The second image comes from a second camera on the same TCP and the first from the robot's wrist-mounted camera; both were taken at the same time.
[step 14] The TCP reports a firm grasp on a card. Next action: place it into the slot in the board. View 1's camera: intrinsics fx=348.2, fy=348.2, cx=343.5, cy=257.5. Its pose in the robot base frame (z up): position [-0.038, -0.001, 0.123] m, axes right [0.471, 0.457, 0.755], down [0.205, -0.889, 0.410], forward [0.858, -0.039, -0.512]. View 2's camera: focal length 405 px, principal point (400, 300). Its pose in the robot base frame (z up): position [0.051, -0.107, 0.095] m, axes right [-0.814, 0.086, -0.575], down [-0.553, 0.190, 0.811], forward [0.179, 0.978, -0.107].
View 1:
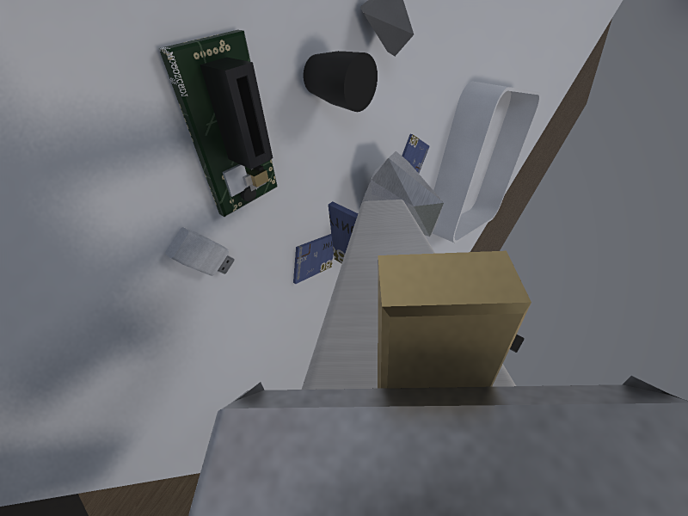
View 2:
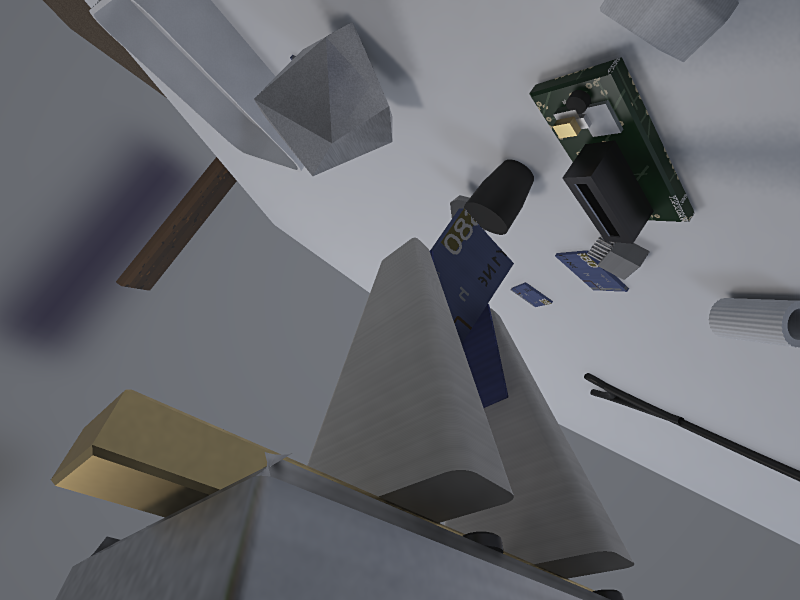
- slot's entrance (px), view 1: (251, 119)
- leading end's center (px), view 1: (333, 231)
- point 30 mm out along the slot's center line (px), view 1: (315, 140)
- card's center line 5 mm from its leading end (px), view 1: (343, 237)
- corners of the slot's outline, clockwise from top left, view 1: (237, 79), (247, 76), (264, 153), (256, 157)
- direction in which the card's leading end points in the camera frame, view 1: [-0.74, -0.43, 0.53]
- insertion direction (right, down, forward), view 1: [-0.75, -0.41, 0.51]
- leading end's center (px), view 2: (488, 236)
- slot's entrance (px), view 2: (598, 211)
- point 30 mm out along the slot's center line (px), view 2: (548, 286)
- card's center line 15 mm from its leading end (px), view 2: (458, 281)
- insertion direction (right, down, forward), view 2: [0.57, -0.81, 0.11]
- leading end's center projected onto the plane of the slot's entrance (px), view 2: (555, 140)
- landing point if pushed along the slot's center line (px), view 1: (268, 199)
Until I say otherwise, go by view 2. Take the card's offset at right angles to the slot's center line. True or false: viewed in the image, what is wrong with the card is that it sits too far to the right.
False
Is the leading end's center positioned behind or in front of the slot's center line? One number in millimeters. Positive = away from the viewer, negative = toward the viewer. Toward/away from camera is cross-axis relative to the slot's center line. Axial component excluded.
-21.3
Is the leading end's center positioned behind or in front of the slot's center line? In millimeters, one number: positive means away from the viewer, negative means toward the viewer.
-21.3
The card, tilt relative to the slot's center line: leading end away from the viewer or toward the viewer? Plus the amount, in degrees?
1° away
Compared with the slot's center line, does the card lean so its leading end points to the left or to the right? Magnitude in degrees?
1° left
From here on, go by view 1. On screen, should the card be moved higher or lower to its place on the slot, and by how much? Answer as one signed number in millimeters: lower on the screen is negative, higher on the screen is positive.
+23.9 mm
